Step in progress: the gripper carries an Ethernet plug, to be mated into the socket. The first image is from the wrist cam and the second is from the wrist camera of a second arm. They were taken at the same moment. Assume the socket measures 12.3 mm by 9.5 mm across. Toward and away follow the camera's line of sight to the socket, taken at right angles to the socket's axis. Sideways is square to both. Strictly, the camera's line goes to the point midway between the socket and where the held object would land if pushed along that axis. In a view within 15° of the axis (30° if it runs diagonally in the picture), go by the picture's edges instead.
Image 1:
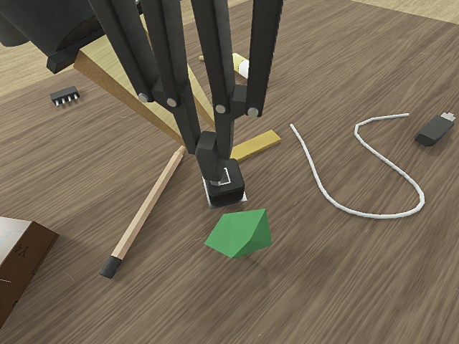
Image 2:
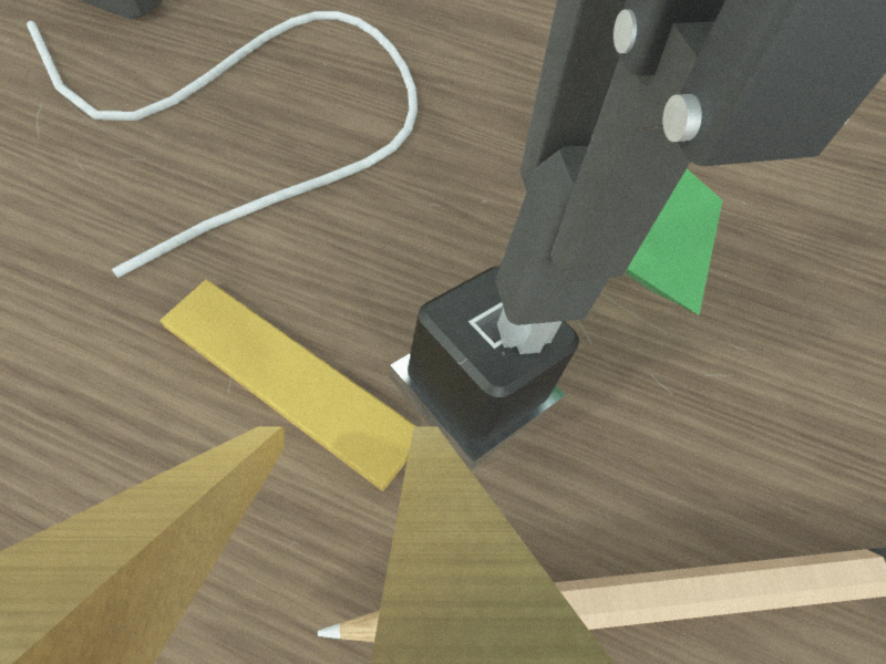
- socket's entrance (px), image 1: [223, 176]
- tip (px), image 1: [216, 179]
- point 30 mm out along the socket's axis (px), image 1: [221, 158]
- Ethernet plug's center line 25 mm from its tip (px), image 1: [213, 163]
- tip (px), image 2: [523, 334]
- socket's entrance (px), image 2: [502, 321]
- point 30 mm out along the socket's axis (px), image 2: [536, 233]
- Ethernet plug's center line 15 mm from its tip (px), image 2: [540, 297]
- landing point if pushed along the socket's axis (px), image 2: [522, 335]
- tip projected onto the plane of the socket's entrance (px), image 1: [216, 179]
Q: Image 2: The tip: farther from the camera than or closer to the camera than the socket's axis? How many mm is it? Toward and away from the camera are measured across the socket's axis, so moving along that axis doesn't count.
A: 1.5 mm closer
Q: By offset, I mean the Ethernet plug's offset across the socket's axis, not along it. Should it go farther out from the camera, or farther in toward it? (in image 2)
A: Farther out from the camera, 1.5 mm.
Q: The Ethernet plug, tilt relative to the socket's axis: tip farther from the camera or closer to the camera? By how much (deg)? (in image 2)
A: 3 degrees farther
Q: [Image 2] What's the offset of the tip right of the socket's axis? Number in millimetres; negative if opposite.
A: 5.6
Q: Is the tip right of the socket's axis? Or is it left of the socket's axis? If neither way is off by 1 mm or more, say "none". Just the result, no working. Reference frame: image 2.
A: right
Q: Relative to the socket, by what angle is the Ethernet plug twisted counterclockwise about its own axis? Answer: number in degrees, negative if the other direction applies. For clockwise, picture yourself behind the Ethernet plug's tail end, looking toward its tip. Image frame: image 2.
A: -28
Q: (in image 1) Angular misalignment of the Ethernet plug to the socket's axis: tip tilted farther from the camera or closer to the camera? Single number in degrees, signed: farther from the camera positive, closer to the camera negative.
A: -2
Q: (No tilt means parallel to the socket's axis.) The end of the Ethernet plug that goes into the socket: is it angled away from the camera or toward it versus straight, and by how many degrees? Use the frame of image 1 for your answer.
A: Toward the camera, 2°
